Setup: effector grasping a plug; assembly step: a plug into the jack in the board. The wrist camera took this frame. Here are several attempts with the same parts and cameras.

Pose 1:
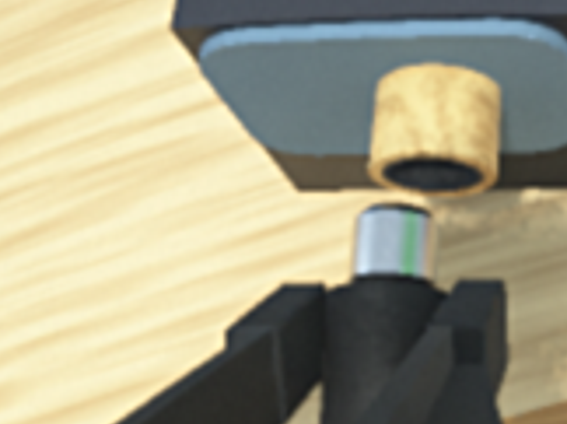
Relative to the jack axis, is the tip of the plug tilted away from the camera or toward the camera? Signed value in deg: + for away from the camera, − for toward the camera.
-2.1
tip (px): (397, 210)
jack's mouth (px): (432, 175)

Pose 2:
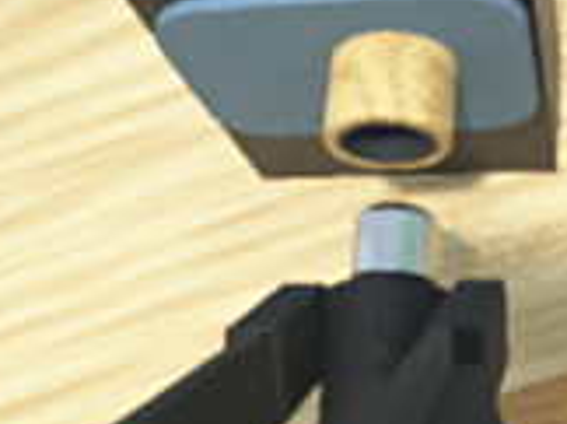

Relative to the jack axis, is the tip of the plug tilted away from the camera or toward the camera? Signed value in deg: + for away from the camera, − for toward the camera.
-1.3
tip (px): (398, 211)
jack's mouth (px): (387, 143)

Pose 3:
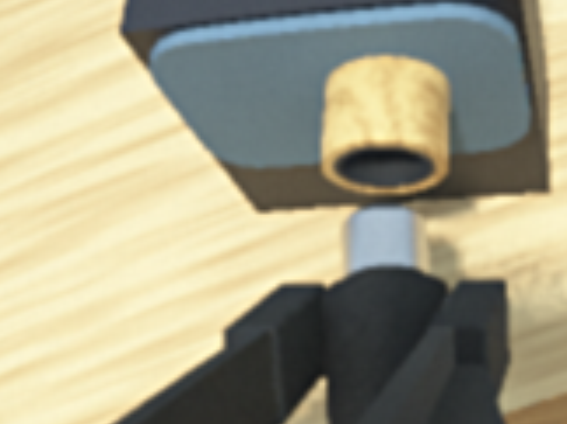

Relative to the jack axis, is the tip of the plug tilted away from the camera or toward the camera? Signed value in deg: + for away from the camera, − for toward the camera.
3.0
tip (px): (383, 214)
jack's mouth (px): (384, 167)

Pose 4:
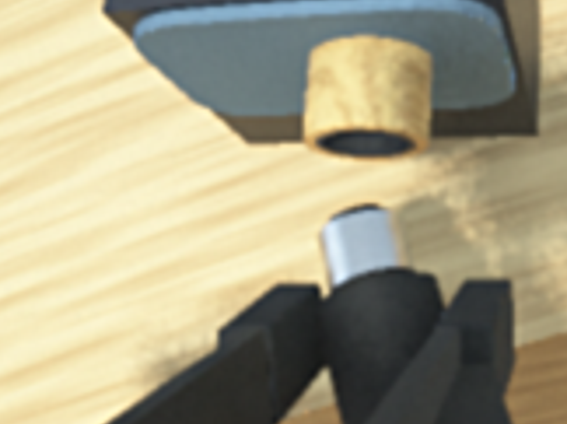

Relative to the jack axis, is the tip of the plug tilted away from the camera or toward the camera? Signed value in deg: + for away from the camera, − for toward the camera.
9.5
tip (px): (356, 216)
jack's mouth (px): (365, 144)

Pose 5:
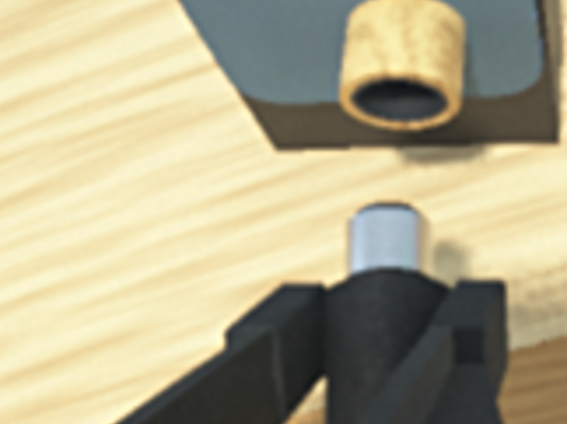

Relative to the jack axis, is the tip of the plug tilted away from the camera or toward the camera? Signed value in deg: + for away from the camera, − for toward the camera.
1.1
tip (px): (388, 213)
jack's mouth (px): (399, 101)

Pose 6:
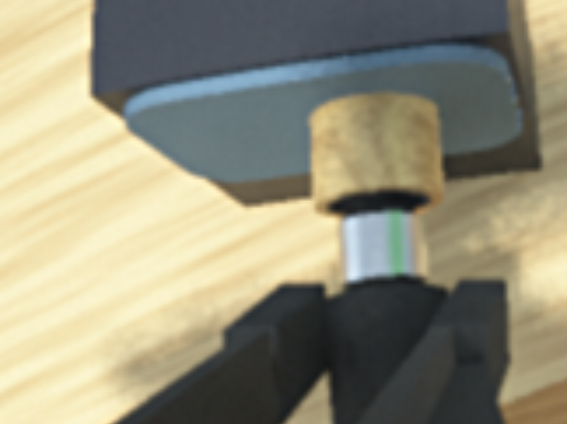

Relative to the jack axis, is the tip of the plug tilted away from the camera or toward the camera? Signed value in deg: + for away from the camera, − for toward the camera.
0.1
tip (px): (379, 210)
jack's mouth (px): (378, 203)

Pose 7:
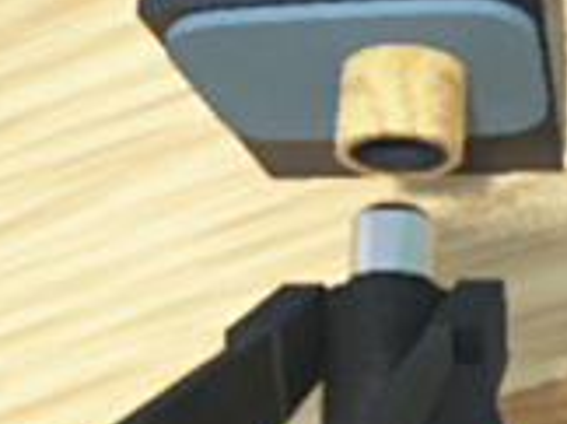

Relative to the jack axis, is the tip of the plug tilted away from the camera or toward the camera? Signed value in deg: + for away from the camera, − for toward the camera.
0.0
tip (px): (394, 211)
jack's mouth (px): (398, 155)

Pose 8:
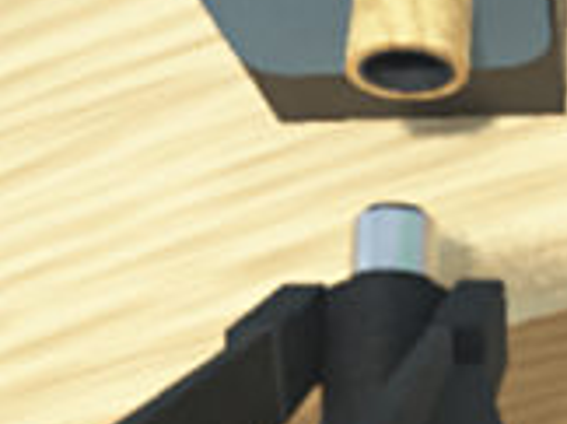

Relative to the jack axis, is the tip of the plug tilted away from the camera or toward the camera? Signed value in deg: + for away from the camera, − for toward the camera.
0.0
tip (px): (395, 212)
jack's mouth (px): (406, 71)
